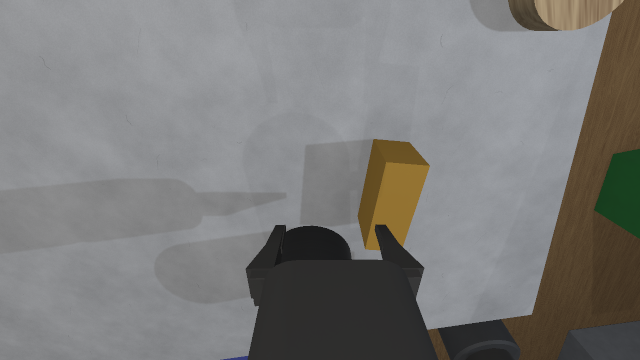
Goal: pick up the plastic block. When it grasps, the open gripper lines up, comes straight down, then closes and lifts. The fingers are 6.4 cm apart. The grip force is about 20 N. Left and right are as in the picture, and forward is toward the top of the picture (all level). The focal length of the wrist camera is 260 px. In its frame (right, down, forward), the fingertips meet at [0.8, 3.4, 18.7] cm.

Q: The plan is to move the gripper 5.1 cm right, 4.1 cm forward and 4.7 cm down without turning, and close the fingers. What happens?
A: It's held firmly, and lifts cleanly.

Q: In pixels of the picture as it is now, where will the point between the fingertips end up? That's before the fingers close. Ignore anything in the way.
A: [392, 149]

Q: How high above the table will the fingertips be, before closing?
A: 1.3 cm

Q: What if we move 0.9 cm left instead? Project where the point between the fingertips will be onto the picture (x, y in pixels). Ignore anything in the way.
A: [317, 227]

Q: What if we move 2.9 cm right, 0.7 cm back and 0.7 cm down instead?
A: [368, 228]

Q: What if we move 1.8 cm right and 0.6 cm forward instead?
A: [356, 220]

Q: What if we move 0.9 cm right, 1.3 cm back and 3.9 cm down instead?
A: [338, 210]
